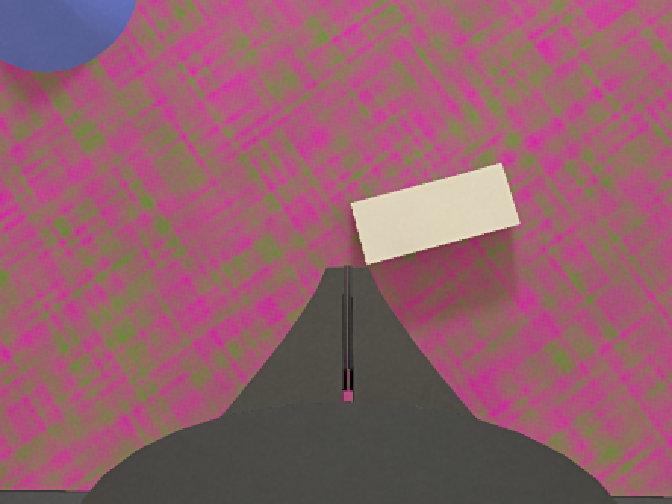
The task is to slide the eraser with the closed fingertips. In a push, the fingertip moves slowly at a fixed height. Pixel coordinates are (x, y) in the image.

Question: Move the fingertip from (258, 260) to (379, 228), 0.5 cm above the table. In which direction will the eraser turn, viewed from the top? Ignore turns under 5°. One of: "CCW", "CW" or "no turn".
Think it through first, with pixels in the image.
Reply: In the image, it goes mostly right.
The center of mass is at (432, 214).
The push's line passes through the center of mass.
Pushing right, through the center of mass, slides it with almost no turn.
Answer: no turn
